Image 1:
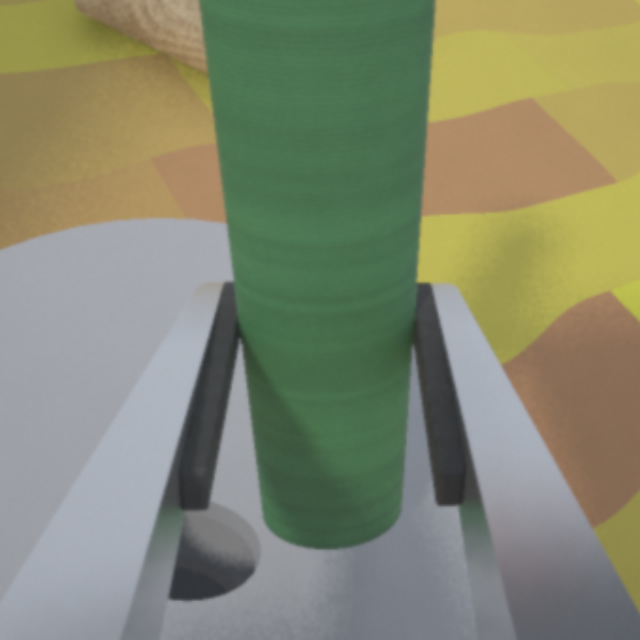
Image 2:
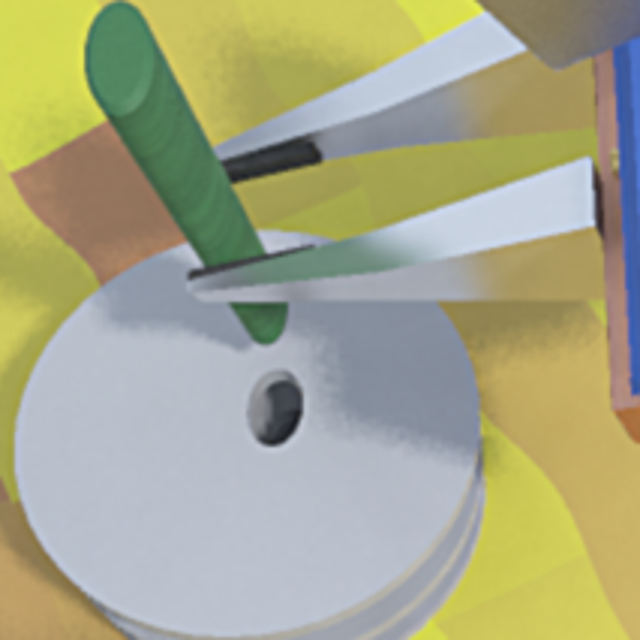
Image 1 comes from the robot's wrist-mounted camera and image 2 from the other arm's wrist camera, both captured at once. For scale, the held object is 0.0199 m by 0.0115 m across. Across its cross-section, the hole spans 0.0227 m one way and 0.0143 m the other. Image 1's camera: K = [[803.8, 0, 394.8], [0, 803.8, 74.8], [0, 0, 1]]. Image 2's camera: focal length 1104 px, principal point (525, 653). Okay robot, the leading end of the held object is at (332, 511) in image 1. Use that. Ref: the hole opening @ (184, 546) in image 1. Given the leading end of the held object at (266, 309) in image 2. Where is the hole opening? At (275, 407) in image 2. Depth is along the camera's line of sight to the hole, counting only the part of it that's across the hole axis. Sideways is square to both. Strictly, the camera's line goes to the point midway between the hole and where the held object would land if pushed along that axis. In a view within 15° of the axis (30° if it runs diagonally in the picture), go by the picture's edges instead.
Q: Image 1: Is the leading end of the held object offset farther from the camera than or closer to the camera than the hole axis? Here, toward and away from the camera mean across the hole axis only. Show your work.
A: Image 1: leading end at (332, 511), hole at (184, 546)
Image 2: leading end at (266, 309), hole at (275, 407)
Let g be the gap along the axis, d the offset away from image 1's camera, and s the offset to the right in image 1
s ≈ 18.6 mm
In image 1 it looks 7.5 mm out along the axis: 0.4 g + 0.9 d - 0.15 s = 7.5
In image 2 it looks 6.6 mm across the axis (right is positive): -0.81 d + 0.58 s = 6.6
Solving: g = 14.1 mm, d = 5.2 mm
So: farther
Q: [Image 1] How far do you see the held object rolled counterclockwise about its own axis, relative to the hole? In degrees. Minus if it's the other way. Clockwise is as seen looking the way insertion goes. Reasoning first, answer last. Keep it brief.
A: Across its leading end, its midline runs from (272, 514) to (392, 508)
Matched to the hole, that would run from (272, 511) to (392, 512)
So it's rolled about 3° counterclockwise
So: 3
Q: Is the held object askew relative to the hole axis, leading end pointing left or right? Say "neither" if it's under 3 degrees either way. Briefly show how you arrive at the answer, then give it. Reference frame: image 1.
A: Leading end at (332, 511)
50 mm back along its center line: (326, 274)
If it were straight, that would be at (433, 288)
The difference has a component of 106.0 px left
At about 9.21 px/mm, that's 106.0 / 9.21 = 11.5 mm
Its top leans asin(11.5 / 50) = 13° that way, so its leading end points right
So: right
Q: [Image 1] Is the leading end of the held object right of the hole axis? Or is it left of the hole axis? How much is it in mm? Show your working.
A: Leading end at (332, 511), hole at (184, 546)
Gap along the axis ≈ 13.6 mm
Pushed straight in, it lands at (313, 555)
Its miss has a component of 123.7 px right
Scale that way ≈ 6.64 px/mm
Offset = 123.7 / 6.64 = 18.6 mm
So: right, 18.6 mm
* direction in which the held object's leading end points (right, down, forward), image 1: [-0.03, 0.82, 0.57]
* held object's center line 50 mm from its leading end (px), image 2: (205, 204)
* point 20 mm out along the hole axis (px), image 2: (257, 360)
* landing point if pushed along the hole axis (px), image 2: (277, 342)
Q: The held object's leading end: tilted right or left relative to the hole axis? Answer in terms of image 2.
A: right
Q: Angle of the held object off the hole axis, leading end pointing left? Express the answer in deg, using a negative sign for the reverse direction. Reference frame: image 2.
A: -6
